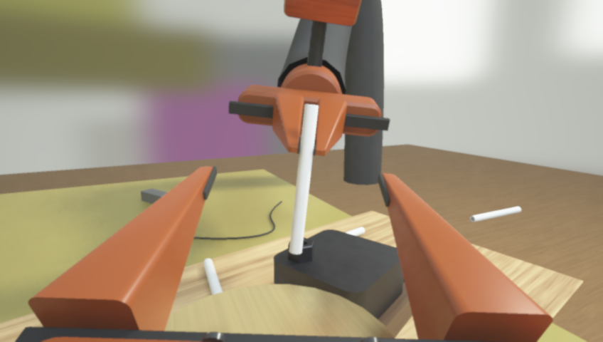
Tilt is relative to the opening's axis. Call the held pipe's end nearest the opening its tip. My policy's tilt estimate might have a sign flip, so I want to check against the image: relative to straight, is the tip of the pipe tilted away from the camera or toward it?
The tip is tilted toward the camera.

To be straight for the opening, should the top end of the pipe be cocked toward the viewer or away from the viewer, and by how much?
Toward the viewer, 3.0°

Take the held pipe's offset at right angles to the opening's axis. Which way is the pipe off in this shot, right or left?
It's off to the left.

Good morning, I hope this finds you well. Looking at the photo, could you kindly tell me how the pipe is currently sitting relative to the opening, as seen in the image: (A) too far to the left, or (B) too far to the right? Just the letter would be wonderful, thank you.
A

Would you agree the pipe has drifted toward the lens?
Yes

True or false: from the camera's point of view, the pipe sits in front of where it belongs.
True

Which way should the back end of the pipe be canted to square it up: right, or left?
It should be canted left.

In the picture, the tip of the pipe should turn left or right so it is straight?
right

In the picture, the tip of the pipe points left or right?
left
